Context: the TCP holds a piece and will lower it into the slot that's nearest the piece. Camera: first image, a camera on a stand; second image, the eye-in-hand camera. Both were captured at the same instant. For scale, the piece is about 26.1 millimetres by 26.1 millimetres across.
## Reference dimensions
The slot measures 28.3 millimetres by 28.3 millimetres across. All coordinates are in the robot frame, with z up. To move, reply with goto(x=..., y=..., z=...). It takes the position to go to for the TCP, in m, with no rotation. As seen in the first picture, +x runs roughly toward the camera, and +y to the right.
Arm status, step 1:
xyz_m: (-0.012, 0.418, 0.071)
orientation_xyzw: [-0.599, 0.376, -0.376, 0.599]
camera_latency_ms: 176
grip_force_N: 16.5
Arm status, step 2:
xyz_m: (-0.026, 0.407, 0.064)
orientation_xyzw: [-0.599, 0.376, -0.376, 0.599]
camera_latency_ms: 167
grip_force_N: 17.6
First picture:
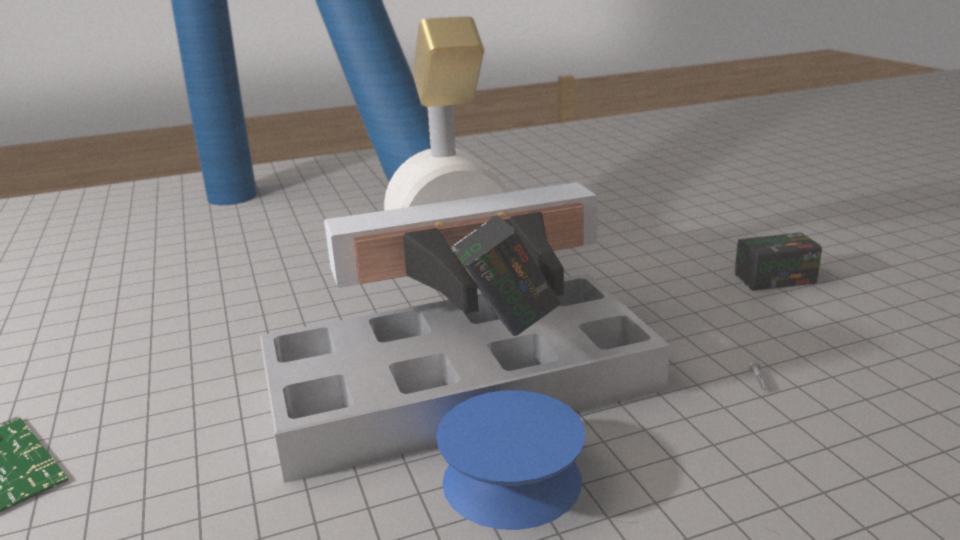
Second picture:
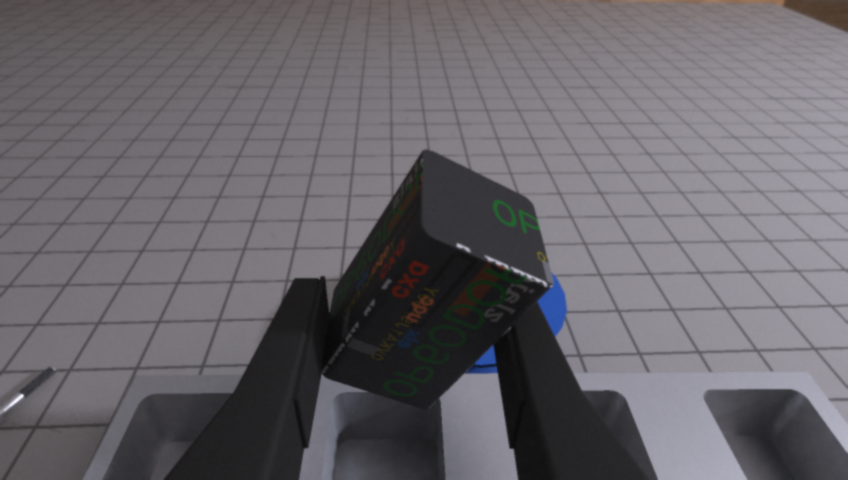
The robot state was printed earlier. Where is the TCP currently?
(-0.026, 0.407, 0.064)

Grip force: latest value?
17.6 N

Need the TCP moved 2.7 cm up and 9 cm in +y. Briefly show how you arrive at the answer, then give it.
Now at (-0.026, 0.407, 0.064)
Move by (0.000, 0.090, 0.027)
x: -0.026 + 0.000 = -0.026
y: 0.407 + 0.090 = 0.497
z: 0.064 + 0.027 = 0.091
Answer: goto(x=-0.026, y=0.497, z=0.091)
